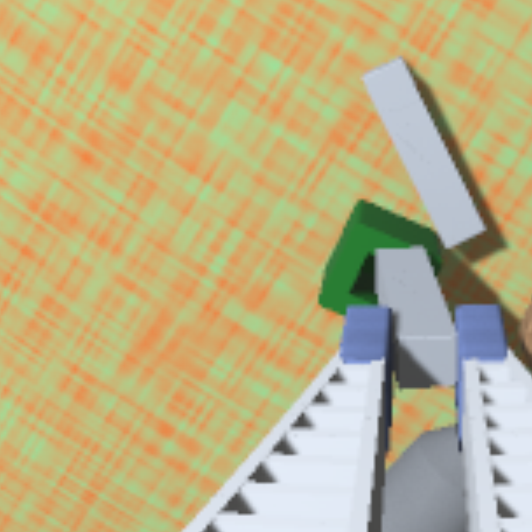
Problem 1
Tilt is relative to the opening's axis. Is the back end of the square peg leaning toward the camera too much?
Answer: No

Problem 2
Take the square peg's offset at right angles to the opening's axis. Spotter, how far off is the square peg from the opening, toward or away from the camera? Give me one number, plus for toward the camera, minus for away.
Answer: +4 mm

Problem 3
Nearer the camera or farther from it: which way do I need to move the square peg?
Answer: Farther from it.

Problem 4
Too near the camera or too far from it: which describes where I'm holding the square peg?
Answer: Too near the camera.

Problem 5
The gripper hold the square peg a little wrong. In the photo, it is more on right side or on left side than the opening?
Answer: Right side

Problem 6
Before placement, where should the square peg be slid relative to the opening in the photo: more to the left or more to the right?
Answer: It should be slid more to the left.

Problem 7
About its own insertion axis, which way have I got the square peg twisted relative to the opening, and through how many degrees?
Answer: Counterclockwise, through 25 degrees.

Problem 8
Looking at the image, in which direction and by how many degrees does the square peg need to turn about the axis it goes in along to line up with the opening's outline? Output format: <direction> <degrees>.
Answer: clockwise 25

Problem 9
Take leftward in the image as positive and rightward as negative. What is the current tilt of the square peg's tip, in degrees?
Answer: 5°

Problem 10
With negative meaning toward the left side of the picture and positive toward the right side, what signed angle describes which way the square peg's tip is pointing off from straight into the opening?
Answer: -5°

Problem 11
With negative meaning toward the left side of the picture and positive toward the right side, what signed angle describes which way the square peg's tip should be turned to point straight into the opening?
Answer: +5°
